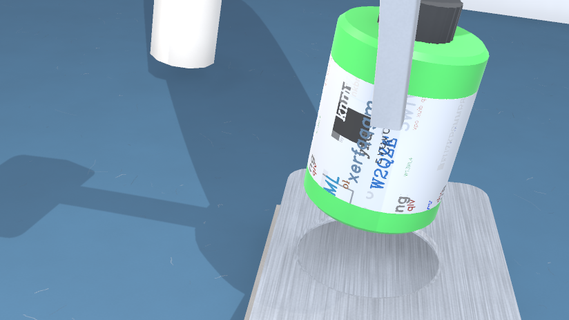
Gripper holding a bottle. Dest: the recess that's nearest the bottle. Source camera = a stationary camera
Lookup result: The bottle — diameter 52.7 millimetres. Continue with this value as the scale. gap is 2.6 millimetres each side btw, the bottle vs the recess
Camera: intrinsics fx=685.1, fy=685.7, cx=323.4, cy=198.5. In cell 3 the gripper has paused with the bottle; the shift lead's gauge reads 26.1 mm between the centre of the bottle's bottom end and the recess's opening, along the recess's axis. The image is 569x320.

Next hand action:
Swing the bottle's rear end 7° to the left, pivoting on its bottom. Move the bottle 2.0 mm to the right and 2.3 mm further from the camera. Then slide it straight in.
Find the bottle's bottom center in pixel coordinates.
(369, 198)
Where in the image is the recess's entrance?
(368, 251)
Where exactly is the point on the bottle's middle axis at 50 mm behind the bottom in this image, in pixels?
(402, 78)
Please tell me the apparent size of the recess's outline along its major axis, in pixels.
142 px
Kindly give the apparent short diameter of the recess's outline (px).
78 px
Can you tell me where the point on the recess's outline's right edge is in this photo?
(439, 260)
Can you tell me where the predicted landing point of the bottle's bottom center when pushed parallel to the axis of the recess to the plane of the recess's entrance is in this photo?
(362, 254)
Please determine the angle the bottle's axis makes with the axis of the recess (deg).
7°
